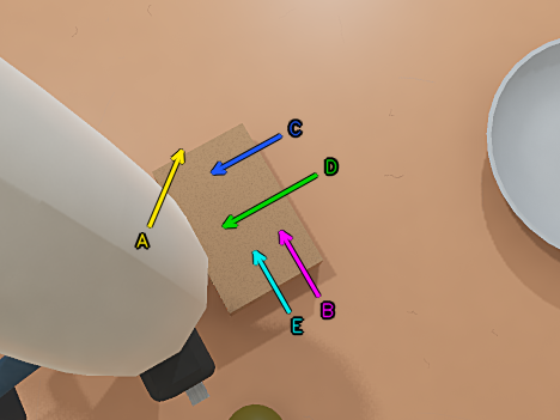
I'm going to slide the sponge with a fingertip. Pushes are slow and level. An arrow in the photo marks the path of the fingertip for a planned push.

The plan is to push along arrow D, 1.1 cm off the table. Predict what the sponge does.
It slides along with almost no turn.
